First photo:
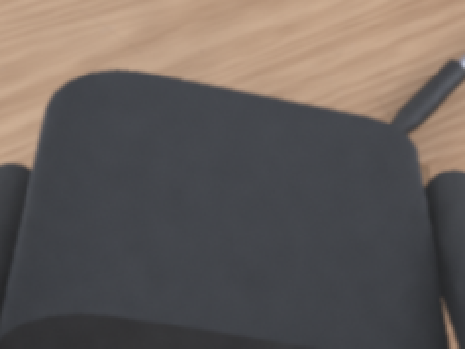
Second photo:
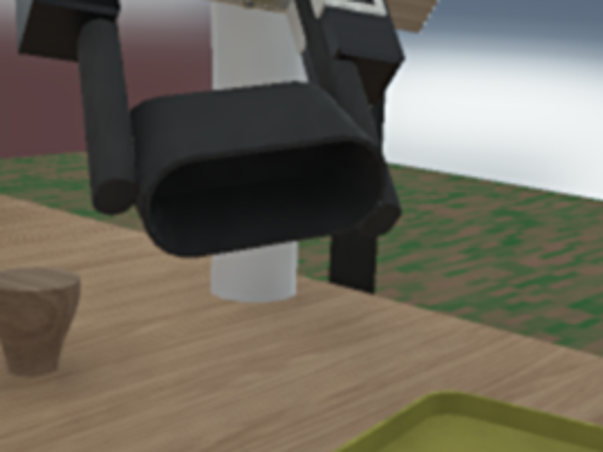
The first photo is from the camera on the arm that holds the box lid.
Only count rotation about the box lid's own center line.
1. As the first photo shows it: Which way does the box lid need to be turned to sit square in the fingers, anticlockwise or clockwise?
Anticlockwise

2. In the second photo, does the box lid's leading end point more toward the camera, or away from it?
Toward

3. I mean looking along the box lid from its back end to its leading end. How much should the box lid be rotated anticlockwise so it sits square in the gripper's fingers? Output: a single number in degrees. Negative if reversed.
15

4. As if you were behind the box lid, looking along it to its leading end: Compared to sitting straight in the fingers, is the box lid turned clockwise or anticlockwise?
Clockwise
